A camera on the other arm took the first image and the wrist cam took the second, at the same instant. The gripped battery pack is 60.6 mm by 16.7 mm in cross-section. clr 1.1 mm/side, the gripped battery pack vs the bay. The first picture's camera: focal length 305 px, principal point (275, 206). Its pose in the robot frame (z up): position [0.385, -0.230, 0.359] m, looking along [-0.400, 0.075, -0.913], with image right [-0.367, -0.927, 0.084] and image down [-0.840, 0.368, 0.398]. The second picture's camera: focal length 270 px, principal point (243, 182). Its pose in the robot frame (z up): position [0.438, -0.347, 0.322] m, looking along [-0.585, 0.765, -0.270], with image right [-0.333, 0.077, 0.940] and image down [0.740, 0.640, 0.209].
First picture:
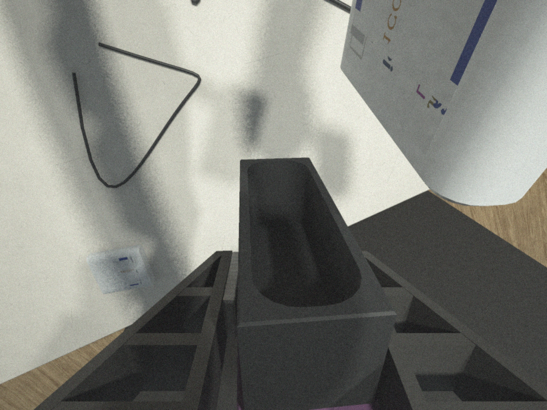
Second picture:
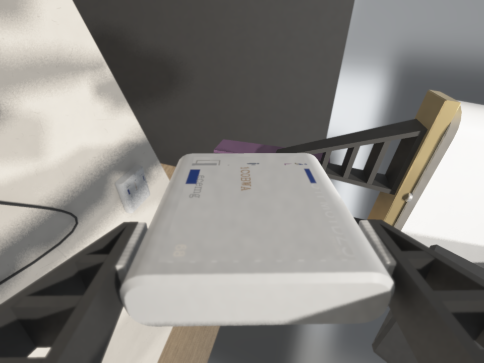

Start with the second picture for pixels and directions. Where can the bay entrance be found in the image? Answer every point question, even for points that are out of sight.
(259, 197)

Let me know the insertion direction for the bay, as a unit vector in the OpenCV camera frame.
[0.25, -0.48, 0.84]

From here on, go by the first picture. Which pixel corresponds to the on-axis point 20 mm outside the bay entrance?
(290, 122)

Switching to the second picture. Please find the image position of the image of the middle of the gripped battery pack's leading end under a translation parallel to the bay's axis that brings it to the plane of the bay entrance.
(257, 152)

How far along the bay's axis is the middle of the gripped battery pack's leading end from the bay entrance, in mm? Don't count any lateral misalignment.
20.0 mm

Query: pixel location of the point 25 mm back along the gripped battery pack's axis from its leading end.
(250, 201)

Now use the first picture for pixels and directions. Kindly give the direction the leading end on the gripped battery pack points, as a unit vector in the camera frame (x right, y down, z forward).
[-0.04, 0.72, 0.70]

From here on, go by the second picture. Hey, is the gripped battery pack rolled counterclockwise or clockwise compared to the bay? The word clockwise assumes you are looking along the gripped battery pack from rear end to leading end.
counterclockwise

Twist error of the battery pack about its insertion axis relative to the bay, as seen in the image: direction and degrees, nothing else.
counterclockwise 2°

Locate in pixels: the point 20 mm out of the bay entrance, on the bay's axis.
(251, 219)

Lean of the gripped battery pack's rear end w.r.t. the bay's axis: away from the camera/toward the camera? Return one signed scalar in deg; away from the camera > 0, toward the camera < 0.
-6

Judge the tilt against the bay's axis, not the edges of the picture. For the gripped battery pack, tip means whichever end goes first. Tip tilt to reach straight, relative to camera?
6° toward the camera.

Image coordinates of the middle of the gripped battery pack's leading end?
(248, 169)

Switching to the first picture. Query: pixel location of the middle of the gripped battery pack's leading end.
(405, 116)

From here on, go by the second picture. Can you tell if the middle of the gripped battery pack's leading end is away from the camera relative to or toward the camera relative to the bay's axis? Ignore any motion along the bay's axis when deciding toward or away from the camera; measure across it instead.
toward

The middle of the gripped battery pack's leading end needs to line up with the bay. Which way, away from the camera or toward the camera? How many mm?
away, 24.4 mm

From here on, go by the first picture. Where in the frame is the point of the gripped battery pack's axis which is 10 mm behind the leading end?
(422, 70)

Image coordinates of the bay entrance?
(288, 206)

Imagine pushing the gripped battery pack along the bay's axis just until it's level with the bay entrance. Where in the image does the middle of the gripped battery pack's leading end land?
(389, 195)

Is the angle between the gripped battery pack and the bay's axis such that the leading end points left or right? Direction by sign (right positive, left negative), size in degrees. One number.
-6

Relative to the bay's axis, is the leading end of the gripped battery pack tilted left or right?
left
